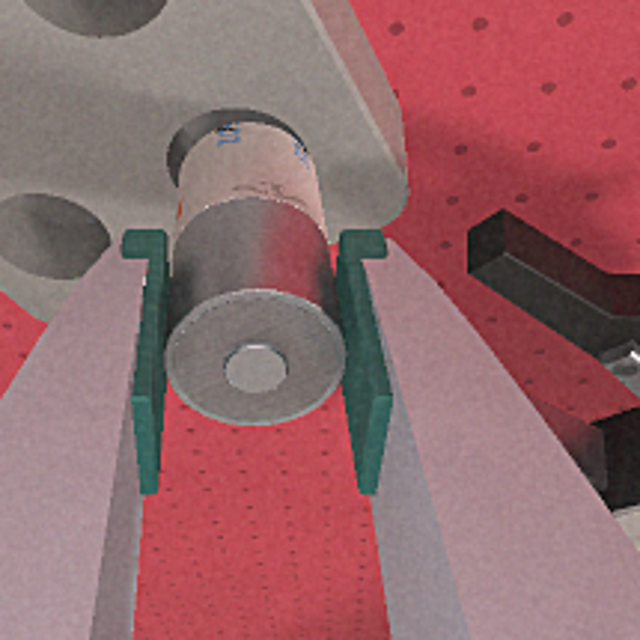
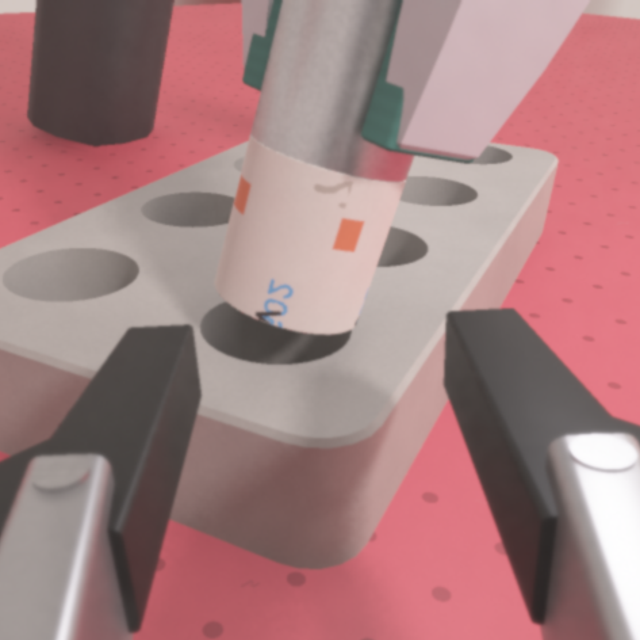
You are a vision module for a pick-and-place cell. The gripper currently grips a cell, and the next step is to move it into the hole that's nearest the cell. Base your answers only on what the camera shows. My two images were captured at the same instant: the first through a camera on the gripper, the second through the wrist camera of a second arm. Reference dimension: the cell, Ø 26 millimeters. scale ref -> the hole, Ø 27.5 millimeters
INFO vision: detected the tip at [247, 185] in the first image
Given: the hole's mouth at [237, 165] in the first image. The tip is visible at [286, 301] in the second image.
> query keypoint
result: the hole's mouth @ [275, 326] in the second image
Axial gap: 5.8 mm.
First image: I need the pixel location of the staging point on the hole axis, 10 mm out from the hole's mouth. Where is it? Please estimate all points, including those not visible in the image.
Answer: [234, 202]

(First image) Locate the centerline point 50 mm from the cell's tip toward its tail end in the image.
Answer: [255, 364]

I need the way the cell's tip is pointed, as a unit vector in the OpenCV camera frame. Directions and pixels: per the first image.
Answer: [0.00, -0.63, 0.78]

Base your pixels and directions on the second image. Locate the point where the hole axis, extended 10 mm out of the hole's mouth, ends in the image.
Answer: [277, 275]

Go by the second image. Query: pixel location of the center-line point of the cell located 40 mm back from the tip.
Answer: [356, 62]

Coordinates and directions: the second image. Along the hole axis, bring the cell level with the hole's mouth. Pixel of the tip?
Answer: [284, 330]

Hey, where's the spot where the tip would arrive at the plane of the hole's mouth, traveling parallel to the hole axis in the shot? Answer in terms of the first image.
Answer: [248, 164]

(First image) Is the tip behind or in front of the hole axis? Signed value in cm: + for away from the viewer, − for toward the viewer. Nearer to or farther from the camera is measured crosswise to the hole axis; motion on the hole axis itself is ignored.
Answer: -0.1

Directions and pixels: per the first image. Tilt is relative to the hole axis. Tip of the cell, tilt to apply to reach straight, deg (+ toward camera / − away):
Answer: 14°

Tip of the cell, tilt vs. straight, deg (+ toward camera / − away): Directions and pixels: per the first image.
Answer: -14°

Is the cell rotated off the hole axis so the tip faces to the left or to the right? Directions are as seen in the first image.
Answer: Left

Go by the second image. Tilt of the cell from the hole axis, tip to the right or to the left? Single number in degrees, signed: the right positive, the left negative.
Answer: -13
